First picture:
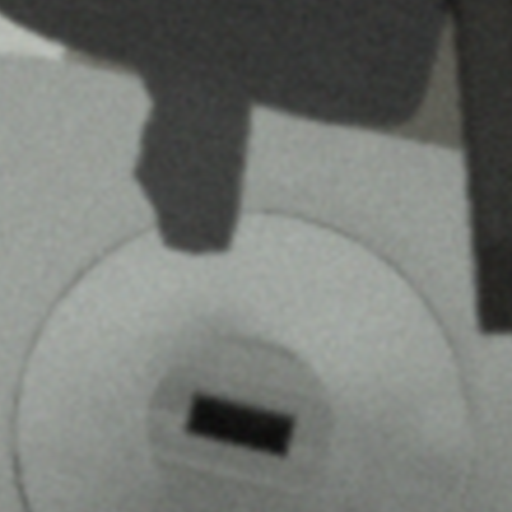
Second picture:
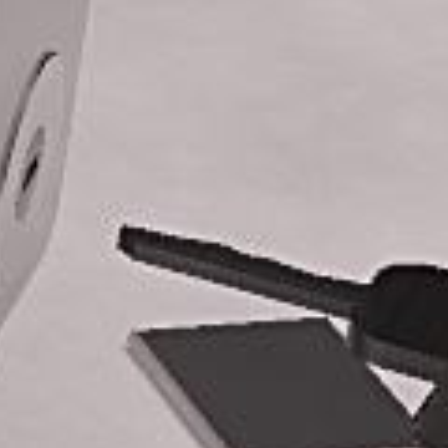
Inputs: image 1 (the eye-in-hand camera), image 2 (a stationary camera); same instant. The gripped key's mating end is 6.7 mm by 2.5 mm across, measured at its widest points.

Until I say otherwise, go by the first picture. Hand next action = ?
Swing the gripped key's back end 4.1° to the left, pivoting on its leading end. Turn it 2.4° anticlockwise, as seen from its back end. Move the gripped key 2 mm to the right and 10 mm nearer to the camera. Then guide it straight in.
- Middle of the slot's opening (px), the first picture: (240, 424)
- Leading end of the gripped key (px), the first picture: (184, 233)
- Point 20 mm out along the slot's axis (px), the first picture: (228, 339)
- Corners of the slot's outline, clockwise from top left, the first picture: (194, 390), (297, 416), (286, 459), (182, 433)
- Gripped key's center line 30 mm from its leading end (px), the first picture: (194, 67)
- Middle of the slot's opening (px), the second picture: (29, 173)
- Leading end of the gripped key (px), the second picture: (120, 235)
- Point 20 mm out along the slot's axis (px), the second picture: (184, 209)
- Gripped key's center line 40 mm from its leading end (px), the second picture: (427, 321)
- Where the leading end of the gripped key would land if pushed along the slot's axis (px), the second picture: (32, 215)
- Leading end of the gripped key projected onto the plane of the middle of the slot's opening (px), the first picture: (193, 287)

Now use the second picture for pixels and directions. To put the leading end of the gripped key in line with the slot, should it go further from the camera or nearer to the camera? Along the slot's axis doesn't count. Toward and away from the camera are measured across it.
Nearer
